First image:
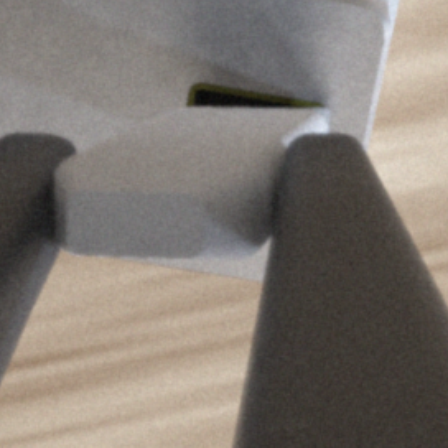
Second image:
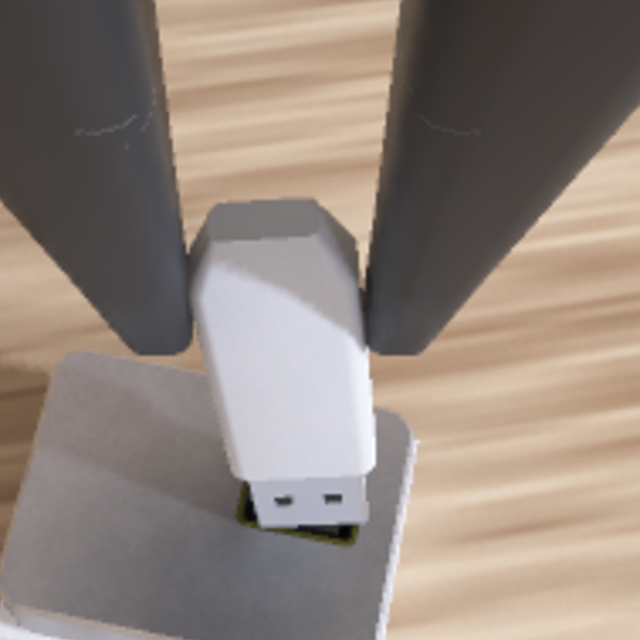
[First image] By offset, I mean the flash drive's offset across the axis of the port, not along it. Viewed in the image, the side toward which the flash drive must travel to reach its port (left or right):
Left
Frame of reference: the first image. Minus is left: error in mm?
1.4 mm
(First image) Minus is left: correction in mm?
-1.4 mm
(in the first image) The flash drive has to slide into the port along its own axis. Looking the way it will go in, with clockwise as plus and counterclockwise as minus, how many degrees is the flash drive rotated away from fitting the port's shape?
-11°
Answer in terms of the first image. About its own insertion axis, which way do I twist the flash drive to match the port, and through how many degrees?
Clockwise, through 11 degrees.
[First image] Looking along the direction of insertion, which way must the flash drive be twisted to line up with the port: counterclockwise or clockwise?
clockwise
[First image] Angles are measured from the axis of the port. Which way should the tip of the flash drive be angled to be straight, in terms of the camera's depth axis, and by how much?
Toward the camera, 13°
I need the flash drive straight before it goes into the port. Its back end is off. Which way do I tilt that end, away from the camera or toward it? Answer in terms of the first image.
Away from the camera.
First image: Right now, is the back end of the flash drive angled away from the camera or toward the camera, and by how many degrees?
Toward the camera, 13 degrees
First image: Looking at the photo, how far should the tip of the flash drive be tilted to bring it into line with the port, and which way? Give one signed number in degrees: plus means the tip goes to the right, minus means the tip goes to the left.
-10°
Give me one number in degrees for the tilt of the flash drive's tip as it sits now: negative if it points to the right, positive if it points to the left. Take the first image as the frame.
-10°
